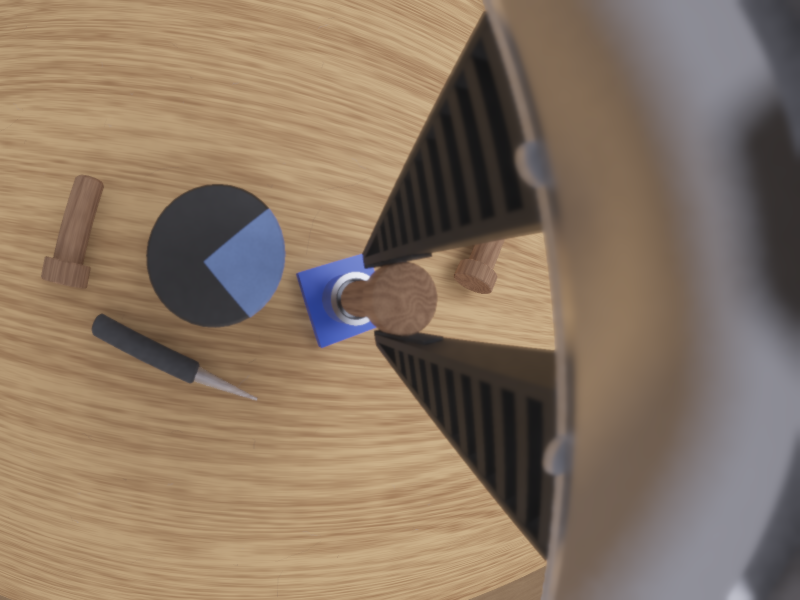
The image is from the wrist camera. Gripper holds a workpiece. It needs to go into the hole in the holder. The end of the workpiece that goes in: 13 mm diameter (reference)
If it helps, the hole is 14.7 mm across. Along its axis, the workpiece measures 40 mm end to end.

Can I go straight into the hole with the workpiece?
Yes. It's lined up and straight, so slide it straight in.
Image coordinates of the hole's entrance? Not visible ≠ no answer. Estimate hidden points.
(356, 298)
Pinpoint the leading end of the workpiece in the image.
(356, 298)
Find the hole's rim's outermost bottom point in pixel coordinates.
(356, 318)
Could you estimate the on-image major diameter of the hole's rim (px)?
39
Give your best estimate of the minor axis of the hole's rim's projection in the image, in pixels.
36
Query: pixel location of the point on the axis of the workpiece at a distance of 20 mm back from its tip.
(377, 298)
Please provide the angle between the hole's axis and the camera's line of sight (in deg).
20
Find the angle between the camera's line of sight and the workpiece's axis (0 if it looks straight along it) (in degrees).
20
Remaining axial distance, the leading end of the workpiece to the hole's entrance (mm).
0 mm
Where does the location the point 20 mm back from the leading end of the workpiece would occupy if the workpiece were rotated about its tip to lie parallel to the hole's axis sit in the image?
(377, 298)
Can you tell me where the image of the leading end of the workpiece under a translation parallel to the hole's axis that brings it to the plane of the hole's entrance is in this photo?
(356, 298)
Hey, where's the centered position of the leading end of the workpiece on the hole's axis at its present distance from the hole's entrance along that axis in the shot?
(356, 298)
